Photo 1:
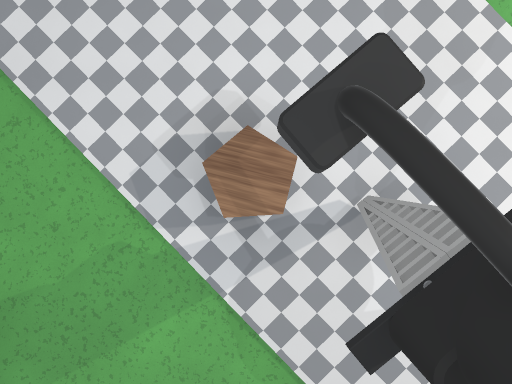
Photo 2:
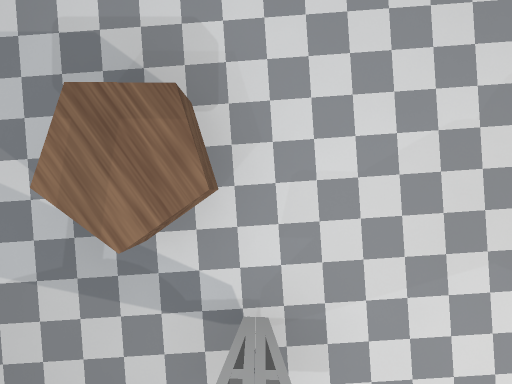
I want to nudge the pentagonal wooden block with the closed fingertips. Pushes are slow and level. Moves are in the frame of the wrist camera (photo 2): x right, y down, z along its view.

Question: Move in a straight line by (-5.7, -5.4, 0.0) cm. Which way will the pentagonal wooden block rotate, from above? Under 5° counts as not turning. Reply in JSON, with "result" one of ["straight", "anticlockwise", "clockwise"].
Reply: {"result": "clockwise"}

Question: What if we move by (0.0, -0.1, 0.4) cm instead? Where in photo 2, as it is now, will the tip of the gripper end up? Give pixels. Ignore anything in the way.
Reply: (255, 323)

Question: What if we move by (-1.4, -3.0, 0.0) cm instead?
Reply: (219, 252)

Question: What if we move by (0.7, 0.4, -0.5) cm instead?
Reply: (273, 346)
